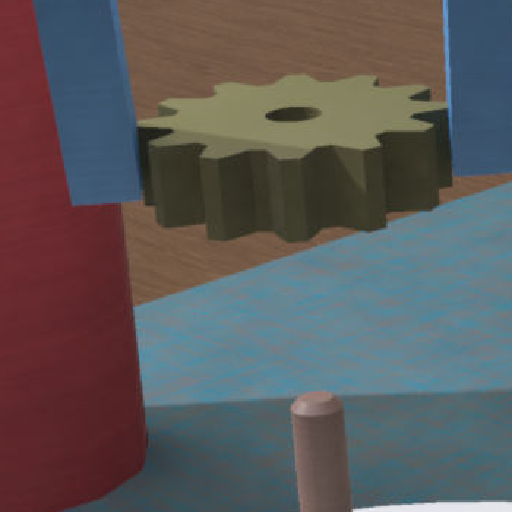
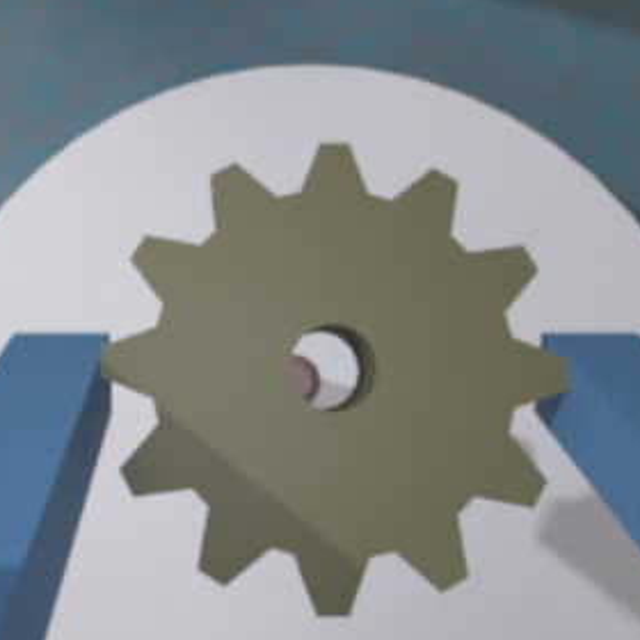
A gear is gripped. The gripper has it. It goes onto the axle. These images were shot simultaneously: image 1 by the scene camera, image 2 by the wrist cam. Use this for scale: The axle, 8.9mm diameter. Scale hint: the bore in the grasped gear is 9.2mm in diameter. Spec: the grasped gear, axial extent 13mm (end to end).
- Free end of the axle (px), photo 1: (316, 396)
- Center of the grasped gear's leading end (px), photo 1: (300, 193)
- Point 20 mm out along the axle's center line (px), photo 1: (306, 285)
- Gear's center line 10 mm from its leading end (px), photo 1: (295, 134)
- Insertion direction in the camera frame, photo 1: [0.03, 0.94, 0.35]
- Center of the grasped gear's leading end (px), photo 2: (319, 370)
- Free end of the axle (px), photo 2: (294, 380)
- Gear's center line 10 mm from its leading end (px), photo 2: (329, 368)
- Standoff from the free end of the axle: 36.0 mm
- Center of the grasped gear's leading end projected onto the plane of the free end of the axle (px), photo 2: (296, 377)
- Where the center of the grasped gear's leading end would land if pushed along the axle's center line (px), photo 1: (318, 395)
